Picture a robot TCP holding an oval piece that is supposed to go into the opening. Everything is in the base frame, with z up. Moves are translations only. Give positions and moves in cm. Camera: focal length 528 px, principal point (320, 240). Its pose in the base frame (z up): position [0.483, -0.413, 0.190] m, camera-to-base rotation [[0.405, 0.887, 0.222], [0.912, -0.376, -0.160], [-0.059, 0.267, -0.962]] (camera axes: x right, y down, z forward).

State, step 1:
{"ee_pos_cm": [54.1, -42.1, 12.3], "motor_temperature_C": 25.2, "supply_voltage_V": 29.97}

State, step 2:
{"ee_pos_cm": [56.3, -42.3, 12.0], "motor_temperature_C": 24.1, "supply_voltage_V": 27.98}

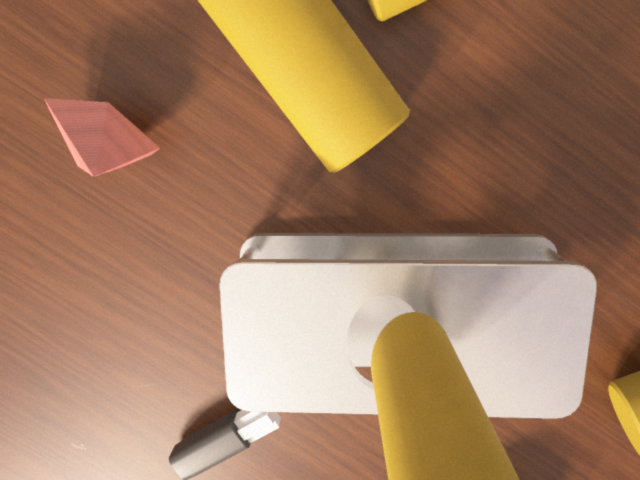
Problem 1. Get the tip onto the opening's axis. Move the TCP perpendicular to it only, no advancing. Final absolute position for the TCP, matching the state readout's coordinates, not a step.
[56.0, -43.0, 12.0]
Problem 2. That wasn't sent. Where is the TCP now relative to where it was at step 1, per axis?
[2.2, -0.2, -0.3]
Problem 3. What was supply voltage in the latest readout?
27.98 V
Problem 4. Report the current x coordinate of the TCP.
56.3
